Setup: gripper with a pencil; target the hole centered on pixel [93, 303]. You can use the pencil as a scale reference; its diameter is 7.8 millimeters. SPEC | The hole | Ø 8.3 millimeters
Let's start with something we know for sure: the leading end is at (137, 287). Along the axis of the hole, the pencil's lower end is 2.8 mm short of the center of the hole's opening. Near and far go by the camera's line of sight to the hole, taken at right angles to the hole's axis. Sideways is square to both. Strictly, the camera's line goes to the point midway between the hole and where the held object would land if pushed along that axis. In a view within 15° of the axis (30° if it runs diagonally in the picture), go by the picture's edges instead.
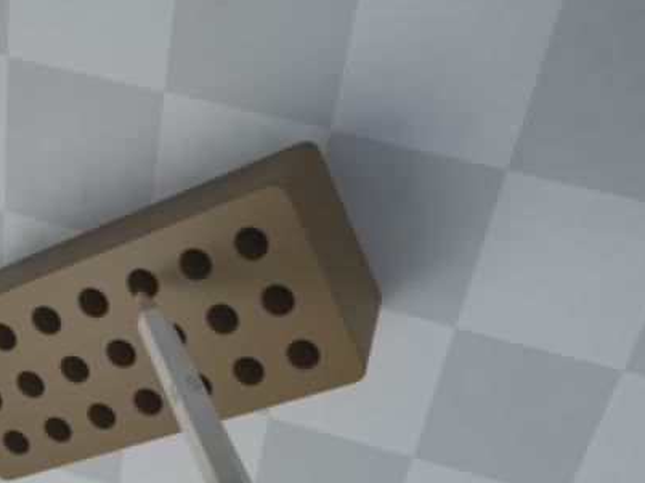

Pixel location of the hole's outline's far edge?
(84, 312)
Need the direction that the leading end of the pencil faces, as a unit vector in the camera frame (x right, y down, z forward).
[-0.34, -0.50, 0.80]
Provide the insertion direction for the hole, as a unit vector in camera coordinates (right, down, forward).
[0.23, -0.41, 0.88]
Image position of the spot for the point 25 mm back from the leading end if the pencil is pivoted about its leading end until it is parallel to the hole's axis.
(96, 330)
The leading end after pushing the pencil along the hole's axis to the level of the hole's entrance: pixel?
(141, 283)
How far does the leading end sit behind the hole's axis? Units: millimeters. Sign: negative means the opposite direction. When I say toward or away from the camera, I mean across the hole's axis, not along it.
-14.9
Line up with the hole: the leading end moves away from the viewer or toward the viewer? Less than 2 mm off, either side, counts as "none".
Away
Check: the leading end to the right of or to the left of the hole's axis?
Right
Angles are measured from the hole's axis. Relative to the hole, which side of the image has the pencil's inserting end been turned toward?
Left
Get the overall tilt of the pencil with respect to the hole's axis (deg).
34 deg
